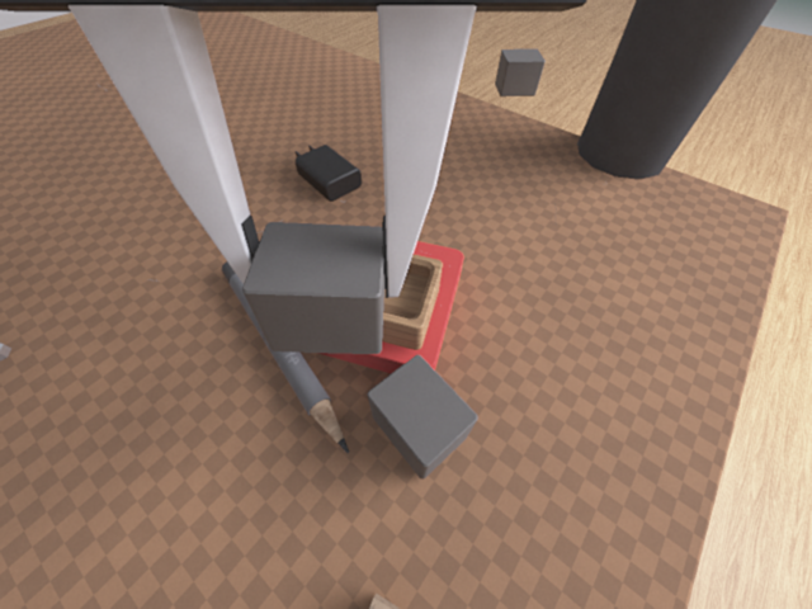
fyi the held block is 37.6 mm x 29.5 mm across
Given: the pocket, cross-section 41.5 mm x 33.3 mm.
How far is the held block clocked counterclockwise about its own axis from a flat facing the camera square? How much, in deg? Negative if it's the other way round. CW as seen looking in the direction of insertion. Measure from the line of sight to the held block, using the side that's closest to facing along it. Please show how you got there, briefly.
Across its leading end, its midline runs from (281, 316) to (381, 320)
Square to the camera, that would run from (280, 328) to (380, 309)
So it's rolled about 16° clockwise
Final answer: -16

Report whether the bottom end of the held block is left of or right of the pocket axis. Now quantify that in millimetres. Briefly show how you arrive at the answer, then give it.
Leading end at (331, 318), pocket at (383, 280)
Gap along the axis ≈ 25.2 mm
Pushed straight in, it lands at (341, 350)
Its miss has a component of 52.4 px left
Scale that way ≈ 2.2 px/mm
Offset = 52.4 / 2.2 = 23.8 mm
Final answer: Left, 23.8 mm

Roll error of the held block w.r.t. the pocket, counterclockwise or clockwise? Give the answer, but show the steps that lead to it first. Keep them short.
Across its leading end, its midline runs from (281, 316) to (381, 320)
Matched to the pocket, that would run from (286, 305) to (378, 331)
So it's rolled about 16° counterclockwise
Final answer: Counterclockwise

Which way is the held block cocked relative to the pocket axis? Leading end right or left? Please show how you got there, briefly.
Leading end at (331, 318)
30 mm back along its center line: (320, 260)
If it were straight, that would be at (314, 264)
The difference has a component of 6.5 px right
At about 3.44 px/mm, that's 6.5 / 3.44 = 1.9 mm
Its back end leans asin(1.9 / 30) = 4° that way, so its leading end points left
Final answer: Left

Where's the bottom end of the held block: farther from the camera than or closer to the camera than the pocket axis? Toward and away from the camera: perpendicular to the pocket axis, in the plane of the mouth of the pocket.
Closer

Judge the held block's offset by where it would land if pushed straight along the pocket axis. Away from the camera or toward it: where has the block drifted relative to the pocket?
Toward it
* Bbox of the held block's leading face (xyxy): [272, 287, 382, 353]
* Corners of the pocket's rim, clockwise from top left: (355, 247), (432, 265), (414, 318), (330, 297)
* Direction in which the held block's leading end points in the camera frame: [-0.06, 0.61, 0.79]
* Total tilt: 4°
